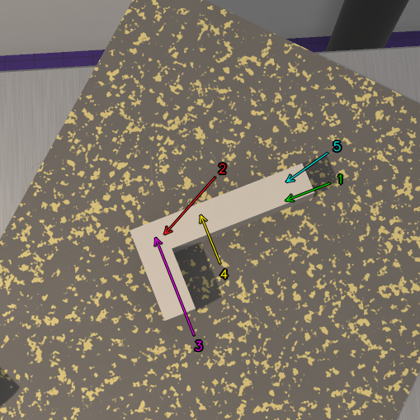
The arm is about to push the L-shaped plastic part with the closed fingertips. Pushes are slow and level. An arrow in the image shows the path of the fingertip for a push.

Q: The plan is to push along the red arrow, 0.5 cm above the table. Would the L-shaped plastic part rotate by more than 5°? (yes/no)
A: yes
